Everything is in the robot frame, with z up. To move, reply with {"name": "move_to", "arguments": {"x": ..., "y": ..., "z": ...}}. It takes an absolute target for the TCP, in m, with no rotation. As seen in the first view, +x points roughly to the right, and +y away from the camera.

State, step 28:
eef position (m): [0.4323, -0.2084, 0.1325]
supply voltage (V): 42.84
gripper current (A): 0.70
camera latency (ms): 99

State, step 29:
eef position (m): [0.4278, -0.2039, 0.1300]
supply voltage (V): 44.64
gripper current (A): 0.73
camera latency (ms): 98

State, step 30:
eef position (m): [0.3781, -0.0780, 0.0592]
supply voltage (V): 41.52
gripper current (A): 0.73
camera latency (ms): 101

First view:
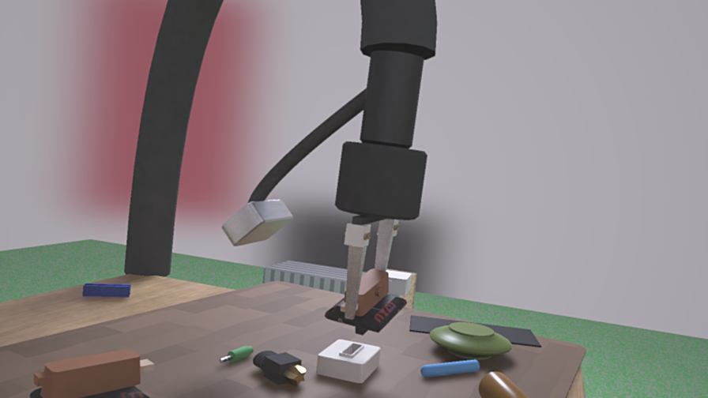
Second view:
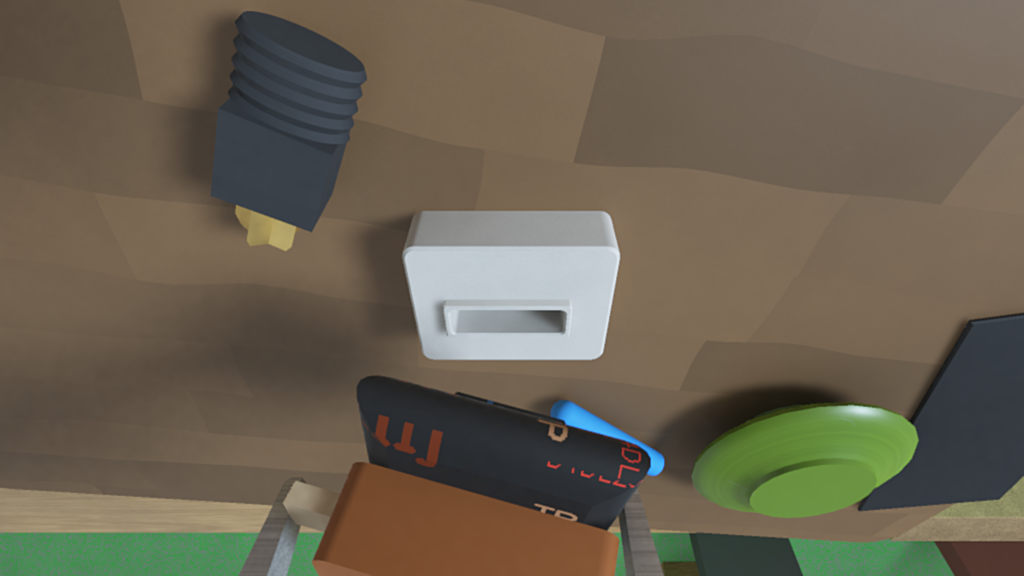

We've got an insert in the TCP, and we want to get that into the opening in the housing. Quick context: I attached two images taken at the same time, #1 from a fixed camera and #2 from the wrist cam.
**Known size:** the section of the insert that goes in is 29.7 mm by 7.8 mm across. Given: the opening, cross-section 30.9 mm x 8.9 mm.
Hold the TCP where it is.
{"name": "move_to", "arguments": {"x": 0.3781, "y": -0.0780, "z": 0.0592}}
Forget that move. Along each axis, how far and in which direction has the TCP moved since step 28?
[-0.0542, 0.1304, -0.0733]
